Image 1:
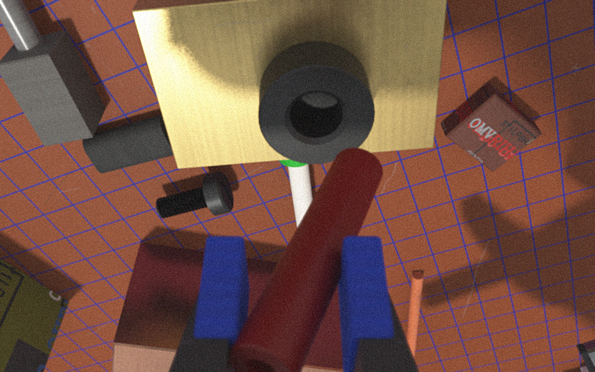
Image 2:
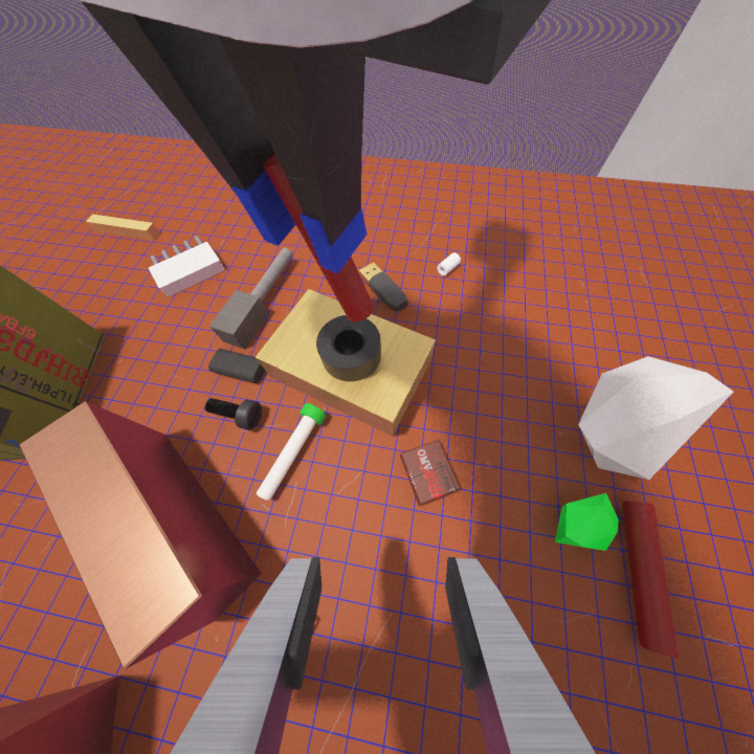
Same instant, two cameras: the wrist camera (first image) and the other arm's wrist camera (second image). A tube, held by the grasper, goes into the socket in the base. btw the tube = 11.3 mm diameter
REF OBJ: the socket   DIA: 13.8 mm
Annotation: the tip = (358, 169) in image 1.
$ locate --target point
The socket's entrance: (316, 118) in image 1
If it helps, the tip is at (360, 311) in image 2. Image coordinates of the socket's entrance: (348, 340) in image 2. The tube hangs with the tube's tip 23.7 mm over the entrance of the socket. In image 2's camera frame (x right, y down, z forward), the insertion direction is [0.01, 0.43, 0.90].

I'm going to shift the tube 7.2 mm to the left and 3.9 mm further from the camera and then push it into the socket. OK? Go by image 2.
No. Swing the tube's tail end 15° to the right and 16° nearer to the camera, pivoting on its tip. Then make that move, and guide it straight in.

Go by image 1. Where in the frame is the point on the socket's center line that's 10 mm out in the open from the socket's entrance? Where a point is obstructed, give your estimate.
(318, 141)

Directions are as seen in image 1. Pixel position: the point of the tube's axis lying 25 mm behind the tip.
(322, 243)

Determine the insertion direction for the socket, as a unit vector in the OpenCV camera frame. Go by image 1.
[-0.02, -0.65, 0.76]

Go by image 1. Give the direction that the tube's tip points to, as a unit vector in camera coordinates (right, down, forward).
[0.36, -0.59, 0.72]

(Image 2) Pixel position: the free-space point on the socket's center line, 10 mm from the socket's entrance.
(345, 327)

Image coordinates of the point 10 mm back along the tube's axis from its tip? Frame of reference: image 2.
(350, 291)

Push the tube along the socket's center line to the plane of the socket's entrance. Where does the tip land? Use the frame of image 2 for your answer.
(365, 344)

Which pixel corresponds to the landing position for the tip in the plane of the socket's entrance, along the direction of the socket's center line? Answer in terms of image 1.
(348, 111)

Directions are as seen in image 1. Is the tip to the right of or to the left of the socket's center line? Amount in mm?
8.2 mm right

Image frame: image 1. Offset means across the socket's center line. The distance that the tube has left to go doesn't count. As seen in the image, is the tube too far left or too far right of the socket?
Too far right
